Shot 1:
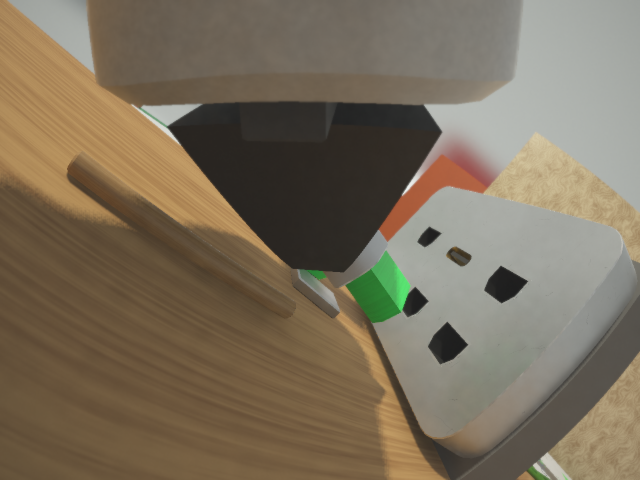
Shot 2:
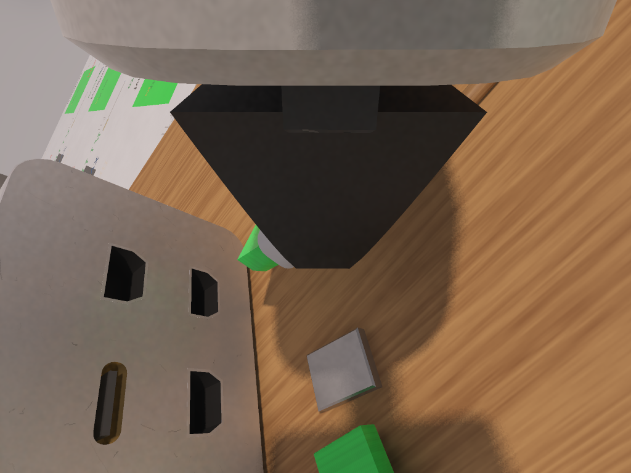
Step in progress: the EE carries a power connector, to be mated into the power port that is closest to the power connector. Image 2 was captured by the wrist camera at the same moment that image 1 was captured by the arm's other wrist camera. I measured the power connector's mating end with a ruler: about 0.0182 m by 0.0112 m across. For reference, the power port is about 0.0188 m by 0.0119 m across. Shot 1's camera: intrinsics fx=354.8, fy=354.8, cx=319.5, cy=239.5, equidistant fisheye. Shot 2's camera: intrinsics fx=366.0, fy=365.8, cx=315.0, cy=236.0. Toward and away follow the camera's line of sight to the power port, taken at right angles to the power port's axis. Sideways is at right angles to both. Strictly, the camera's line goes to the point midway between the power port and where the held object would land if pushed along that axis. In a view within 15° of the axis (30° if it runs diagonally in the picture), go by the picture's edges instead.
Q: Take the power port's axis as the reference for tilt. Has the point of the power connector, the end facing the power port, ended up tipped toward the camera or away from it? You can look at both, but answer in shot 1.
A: Toward the camera
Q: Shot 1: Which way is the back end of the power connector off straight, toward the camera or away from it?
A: Away from the camera, by 11°.
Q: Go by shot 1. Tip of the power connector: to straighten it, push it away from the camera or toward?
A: Away
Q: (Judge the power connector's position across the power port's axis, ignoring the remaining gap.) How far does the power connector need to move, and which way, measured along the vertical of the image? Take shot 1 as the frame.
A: 3.1 mm toward the top
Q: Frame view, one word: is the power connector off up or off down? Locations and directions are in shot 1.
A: down
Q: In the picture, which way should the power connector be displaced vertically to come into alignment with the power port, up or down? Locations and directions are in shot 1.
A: Up
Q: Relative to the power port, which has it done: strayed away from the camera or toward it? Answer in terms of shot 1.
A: toward
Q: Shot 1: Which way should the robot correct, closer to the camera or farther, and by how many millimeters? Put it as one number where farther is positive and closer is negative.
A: +4.8 mm
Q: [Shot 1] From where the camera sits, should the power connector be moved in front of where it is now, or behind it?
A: behind
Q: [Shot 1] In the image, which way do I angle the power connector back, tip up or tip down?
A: Tip up
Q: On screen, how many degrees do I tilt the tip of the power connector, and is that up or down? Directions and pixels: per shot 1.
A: 11°, up
